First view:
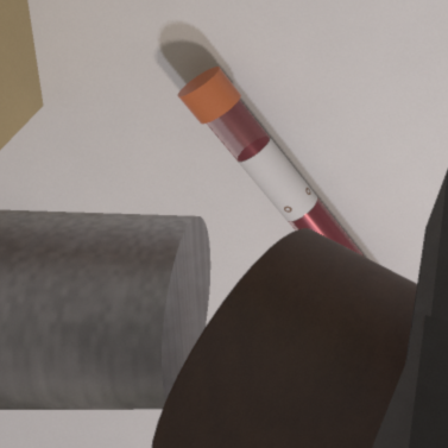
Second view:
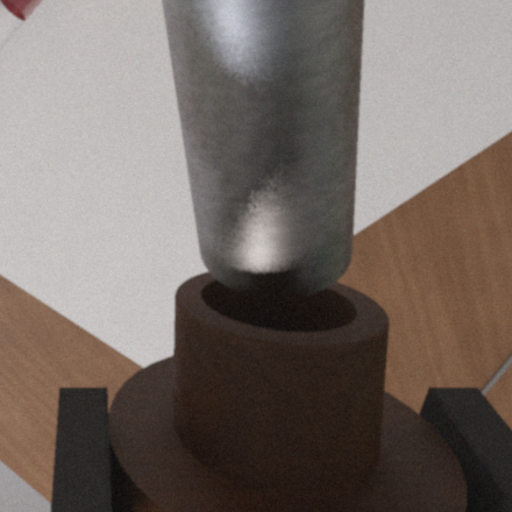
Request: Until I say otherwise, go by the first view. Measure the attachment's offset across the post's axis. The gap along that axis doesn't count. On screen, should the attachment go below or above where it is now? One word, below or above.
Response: above
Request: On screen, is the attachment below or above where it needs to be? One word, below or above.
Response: below
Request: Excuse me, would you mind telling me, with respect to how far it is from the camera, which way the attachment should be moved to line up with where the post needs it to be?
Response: Farther from the camera
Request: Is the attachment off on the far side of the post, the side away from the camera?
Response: No
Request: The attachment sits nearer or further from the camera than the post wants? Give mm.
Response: Nearer, 2 mm.
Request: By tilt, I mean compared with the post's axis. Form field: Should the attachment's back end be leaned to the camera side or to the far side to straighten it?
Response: The back end should be leaned 10° to the far side.
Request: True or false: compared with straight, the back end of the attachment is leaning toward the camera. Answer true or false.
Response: true
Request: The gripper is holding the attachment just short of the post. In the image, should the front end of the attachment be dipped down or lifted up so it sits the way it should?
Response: down
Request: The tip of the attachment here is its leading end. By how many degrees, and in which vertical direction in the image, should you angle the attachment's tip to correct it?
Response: 25° down
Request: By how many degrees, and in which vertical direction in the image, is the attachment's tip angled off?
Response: 25° up
